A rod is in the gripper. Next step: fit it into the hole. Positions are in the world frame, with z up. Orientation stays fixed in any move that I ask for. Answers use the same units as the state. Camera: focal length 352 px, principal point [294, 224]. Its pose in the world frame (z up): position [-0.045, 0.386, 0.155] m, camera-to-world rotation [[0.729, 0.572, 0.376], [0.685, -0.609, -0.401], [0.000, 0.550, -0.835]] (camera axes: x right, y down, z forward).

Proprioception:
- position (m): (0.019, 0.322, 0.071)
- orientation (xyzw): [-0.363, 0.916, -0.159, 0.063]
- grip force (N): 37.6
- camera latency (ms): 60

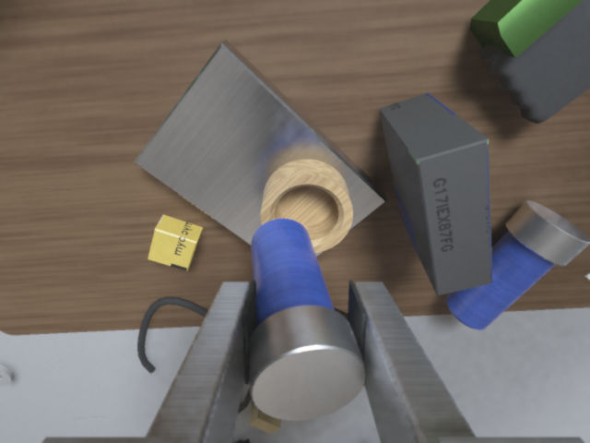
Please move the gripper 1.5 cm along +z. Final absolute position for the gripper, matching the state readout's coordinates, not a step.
(0.019, 0.322, 0.086)
